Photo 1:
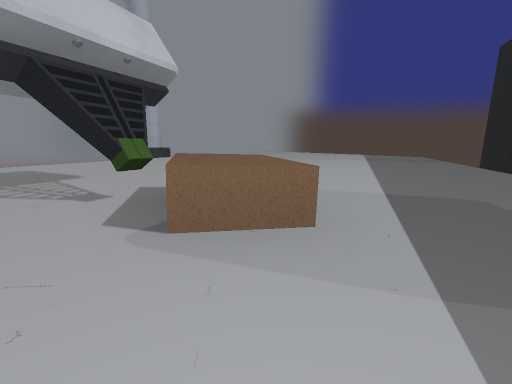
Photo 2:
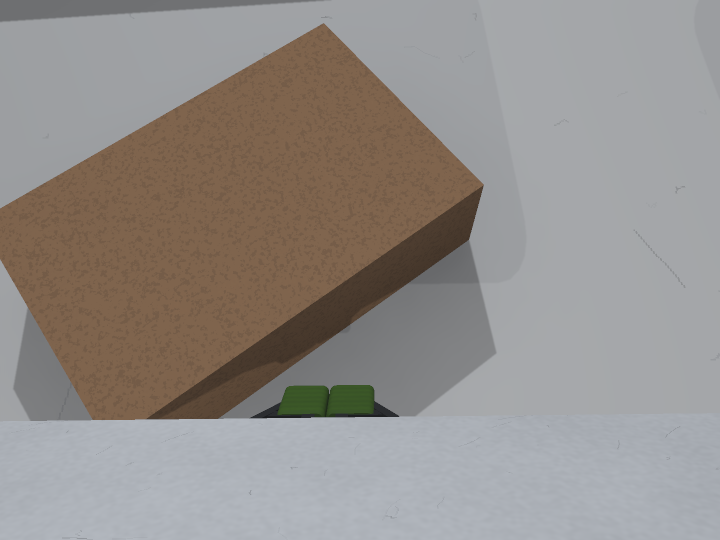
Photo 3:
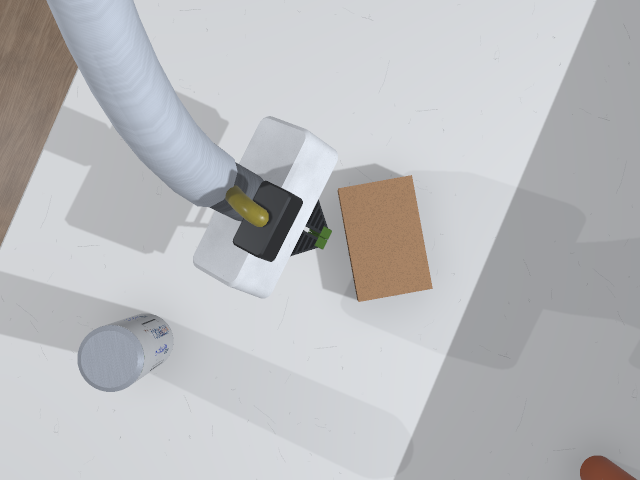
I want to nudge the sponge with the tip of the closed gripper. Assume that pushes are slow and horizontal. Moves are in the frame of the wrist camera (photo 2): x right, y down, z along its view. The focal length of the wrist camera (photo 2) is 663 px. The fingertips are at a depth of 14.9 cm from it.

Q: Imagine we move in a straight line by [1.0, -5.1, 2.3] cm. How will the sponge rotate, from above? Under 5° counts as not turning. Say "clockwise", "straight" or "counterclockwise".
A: counterclockwise
